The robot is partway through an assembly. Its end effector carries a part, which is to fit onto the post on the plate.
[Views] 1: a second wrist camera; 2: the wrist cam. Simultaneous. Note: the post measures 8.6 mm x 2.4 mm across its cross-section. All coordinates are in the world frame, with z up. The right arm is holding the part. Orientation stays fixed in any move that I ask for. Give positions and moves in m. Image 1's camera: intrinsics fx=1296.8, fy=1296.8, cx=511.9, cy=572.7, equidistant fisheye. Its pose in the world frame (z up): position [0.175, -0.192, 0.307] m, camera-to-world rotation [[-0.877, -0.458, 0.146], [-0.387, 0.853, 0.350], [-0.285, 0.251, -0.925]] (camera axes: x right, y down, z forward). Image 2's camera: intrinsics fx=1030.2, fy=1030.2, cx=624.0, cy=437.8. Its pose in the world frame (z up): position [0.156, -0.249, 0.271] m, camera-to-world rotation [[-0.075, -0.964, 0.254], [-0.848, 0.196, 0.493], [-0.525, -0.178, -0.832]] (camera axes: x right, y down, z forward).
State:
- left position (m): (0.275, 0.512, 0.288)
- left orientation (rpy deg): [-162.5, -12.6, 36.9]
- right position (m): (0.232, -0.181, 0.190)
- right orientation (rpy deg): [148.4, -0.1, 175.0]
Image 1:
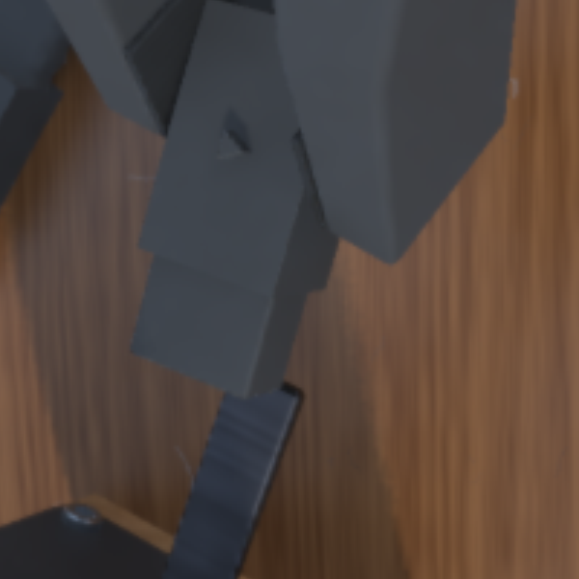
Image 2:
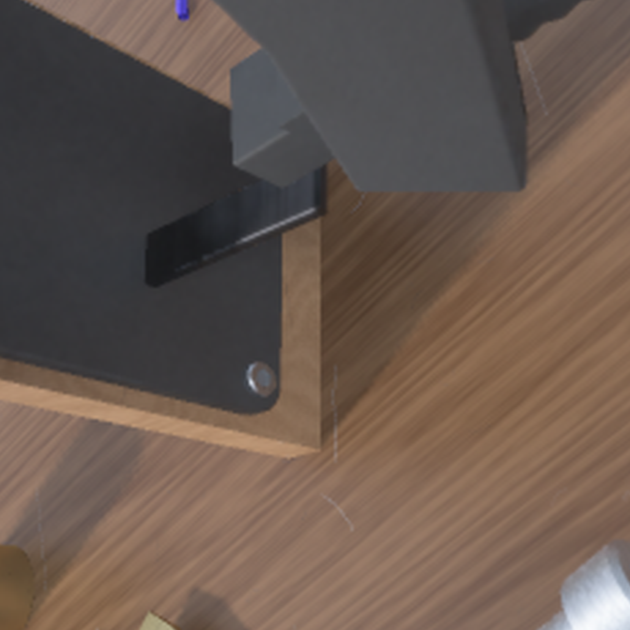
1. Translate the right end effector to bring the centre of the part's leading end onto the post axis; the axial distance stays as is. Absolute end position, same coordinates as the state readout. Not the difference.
(0.230, -0.181, 0.178)
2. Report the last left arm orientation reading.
[-162.5, -12.6, 36.9]
